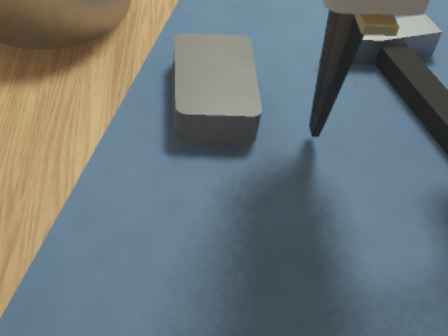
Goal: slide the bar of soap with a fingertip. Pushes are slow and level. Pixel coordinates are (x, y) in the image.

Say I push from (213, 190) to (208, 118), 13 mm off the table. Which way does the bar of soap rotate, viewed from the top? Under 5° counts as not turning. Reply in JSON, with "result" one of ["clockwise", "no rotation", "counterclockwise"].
{"result": "no rotation"}
